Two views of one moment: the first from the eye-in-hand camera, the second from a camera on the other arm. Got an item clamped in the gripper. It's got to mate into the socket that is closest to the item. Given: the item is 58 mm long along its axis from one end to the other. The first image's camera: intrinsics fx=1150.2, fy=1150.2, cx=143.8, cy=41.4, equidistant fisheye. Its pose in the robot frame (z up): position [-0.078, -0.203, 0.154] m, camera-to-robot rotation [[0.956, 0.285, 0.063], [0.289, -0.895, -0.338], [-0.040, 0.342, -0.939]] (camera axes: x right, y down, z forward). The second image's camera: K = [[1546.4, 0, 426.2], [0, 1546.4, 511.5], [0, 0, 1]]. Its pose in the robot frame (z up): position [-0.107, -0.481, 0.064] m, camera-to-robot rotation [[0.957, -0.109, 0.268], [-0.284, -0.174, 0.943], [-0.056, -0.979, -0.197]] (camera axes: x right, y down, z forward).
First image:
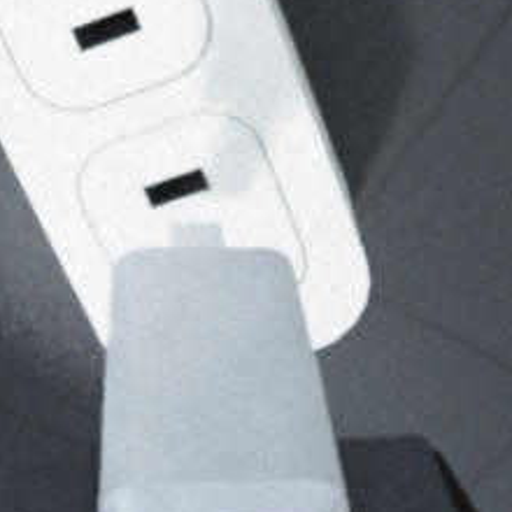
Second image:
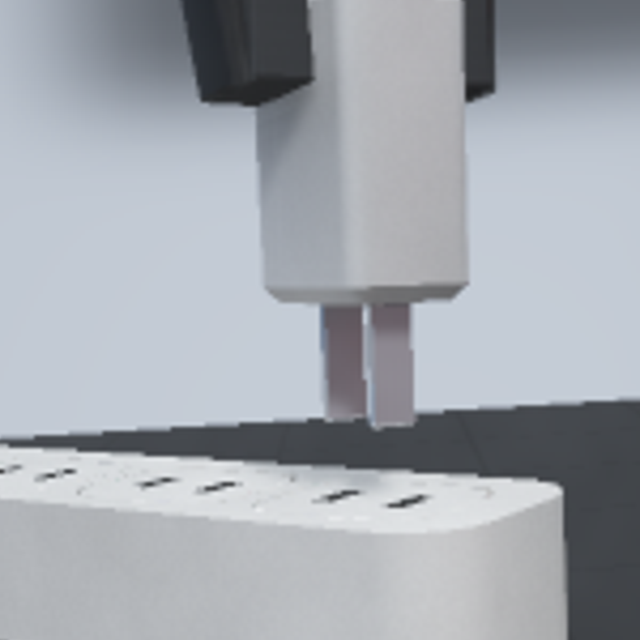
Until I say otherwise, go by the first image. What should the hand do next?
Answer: Swing the item's back end 2 degrees to the left, pivoting on its leading end. Roll it 22 degrees anticlockwise, as seen from its back end. Then slide it straight in.
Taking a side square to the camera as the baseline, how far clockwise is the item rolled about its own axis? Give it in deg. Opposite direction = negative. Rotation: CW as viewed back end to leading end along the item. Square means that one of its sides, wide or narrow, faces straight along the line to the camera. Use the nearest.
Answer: 5
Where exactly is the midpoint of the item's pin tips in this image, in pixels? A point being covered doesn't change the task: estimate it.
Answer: (194, 272)
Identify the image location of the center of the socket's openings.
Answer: (194, 228)
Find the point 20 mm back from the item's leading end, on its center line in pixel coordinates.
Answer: (201, 366)
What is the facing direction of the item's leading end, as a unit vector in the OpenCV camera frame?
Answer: [0.00, -0.33, 0.94]
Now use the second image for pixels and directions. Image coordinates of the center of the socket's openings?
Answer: (373, 498)
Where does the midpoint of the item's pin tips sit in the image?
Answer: (368, 422)
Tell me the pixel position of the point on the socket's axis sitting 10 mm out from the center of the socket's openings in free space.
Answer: (368, 428)
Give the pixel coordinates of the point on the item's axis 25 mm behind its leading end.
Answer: (361, 241)
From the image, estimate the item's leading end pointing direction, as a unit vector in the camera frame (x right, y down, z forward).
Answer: [0.03, 0.99, 0.16]
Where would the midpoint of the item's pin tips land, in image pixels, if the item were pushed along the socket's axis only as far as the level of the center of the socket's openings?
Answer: (373, 498)
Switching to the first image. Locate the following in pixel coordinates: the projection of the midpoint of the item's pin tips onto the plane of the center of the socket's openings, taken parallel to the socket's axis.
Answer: (194, 228)
